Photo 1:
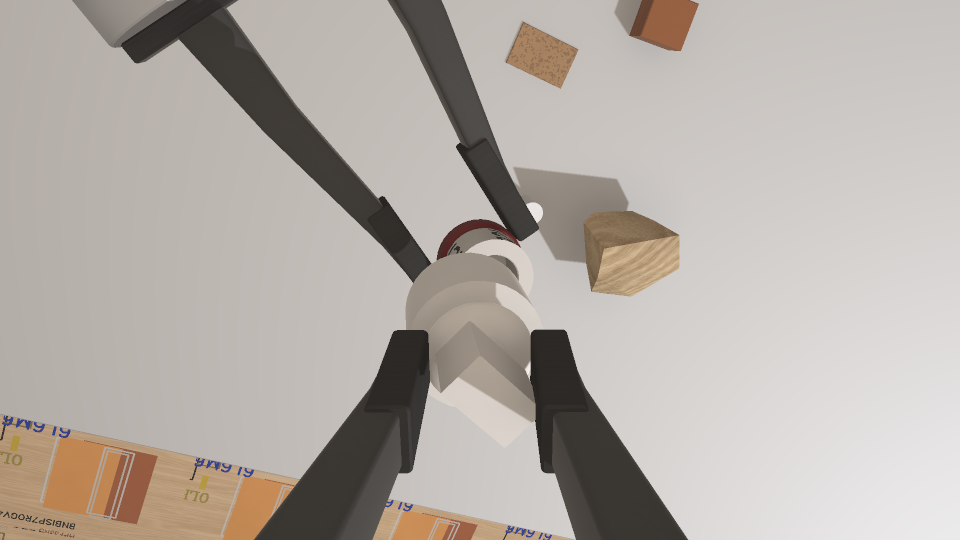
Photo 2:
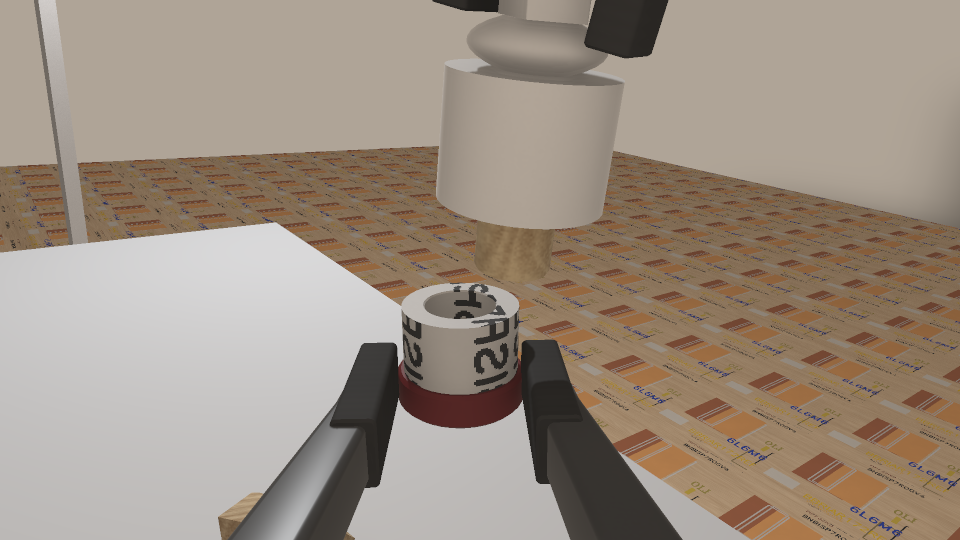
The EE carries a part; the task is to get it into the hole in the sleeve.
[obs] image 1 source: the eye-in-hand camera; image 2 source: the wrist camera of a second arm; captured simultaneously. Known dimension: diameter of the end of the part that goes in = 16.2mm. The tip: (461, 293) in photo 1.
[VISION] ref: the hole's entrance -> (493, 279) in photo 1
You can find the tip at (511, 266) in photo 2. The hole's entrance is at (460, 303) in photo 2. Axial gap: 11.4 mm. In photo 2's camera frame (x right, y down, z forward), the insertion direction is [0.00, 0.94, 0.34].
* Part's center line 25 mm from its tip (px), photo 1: (469, 323)
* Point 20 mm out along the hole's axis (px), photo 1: (509, 299)
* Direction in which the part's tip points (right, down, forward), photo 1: [-0.12, -0.29, 0.95]
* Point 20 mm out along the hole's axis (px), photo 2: (459, 219)
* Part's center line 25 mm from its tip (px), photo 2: (524, 151)
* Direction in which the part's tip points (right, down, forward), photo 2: [-0.09, 0.92, 0.39]
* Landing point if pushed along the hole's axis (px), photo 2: (510, 315)
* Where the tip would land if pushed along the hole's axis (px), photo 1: (454, 282)
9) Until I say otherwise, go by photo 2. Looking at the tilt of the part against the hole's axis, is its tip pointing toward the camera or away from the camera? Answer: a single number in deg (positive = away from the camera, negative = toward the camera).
3
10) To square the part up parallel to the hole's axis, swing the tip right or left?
Right
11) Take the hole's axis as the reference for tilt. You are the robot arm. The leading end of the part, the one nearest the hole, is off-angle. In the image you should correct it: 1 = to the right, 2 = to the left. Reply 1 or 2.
1
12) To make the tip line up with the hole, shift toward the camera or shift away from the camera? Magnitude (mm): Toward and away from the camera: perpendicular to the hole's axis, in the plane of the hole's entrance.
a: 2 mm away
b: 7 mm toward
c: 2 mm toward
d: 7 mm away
d
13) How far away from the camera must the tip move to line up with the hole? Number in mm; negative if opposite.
7
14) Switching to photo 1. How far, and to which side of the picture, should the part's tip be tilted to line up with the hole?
6° to the left
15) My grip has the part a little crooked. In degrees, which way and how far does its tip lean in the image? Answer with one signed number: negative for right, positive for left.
-6°
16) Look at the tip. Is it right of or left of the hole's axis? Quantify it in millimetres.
13 mm left
